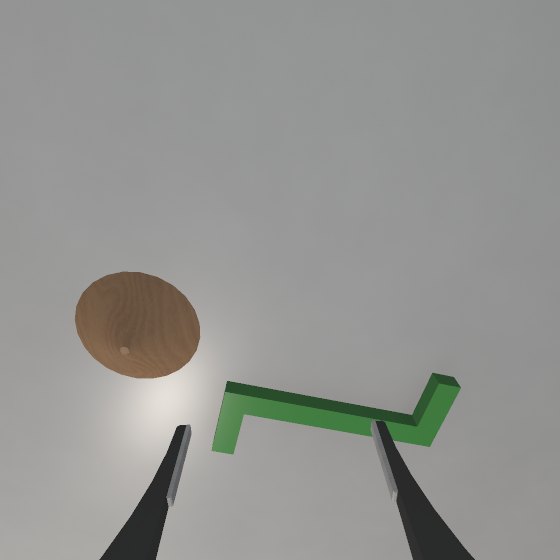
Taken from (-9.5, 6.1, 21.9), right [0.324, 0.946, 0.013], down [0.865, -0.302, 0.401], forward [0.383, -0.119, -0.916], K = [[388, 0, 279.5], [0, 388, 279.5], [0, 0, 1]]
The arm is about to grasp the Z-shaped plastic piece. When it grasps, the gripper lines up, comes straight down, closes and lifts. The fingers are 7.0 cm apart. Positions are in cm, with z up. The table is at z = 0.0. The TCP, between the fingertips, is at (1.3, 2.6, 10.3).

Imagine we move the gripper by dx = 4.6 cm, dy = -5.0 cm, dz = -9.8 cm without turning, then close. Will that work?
No.

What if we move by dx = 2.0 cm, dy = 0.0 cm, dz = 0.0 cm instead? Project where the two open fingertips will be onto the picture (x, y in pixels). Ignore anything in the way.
(211, 464) and (382, 460)

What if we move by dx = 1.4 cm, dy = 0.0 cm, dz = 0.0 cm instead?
(205, 453) and (378, 450)
